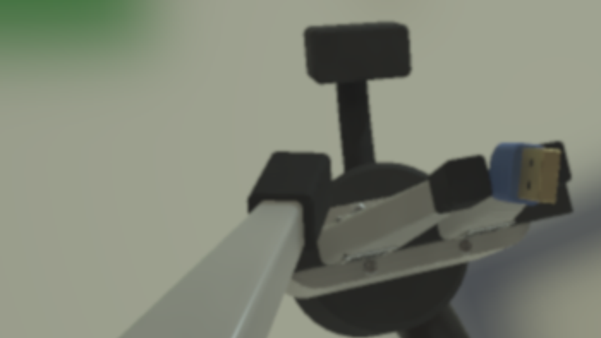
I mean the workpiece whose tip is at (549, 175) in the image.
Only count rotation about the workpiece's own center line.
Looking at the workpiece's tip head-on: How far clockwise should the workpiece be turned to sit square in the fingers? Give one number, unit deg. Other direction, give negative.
-16

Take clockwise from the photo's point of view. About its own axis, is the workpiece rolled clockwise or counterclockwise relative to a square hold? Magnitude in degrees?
16° clockwise
